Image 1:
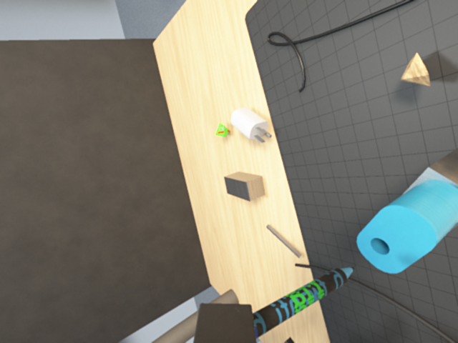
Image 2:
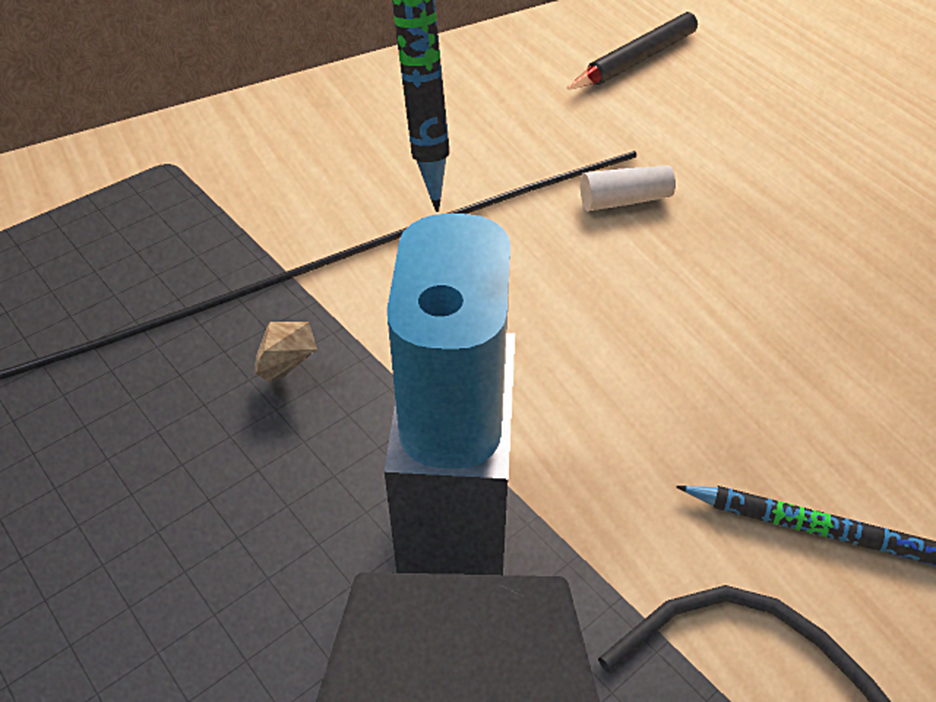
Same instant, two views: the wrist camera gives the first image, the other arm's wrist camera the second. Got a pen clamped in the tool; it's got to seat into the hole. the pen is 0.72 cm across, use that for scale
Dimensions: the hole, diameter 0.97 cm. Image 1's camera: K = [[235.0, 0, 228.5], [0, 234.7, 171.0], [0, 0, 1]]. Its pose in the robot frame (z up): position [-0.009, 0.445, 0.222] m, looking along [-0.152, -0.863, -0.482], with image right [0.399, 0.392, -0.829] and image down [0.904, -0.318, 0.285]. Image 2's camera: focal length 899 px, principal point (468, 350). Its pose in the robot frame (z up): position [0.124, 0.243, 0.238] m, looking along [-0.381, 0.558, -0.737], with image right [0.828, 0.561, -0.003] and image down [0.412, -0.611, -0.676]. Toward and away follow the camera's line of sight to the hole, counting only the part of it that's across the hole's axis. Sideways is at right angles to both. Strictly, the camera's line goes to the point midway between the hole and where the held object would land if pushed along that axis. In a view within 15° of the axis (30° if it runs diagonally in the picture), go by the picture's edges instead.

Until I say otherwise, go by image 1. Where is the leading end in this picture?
(354, 267)
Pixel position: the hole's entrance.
(379, 246)
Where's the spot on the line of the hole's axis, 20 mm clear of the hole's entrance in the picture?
(359, 263)
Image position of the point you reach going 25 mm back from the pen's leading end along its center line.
(322, 286)
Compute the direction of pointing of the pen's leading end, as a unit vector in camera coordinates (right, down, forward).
[0.84, -0.10, 0.54]
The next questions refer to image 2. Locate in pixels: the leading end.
(437, 211)
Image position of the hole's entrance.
(440, 300)
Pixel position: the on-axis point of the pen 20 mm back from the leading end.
(426, 113)
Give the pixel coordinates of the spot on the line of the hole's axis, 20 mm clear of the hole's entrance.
(438, 228)
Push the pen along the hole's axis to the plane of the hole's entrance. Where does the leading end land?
(440, 300)
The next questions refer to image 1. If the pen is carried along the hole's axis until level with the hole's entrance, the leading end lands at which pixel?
(379, 246)
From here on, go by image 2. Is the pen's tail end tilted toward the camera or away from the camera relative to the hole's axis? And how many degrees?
Away, 10 degrees
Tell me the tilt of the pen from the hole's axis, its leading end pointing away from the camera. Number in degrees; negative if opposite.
-10
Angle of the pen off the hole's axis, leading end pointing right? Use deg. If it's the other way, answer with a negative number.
4
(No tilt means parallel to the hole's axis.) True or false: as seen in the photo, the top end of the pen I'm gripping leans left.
True
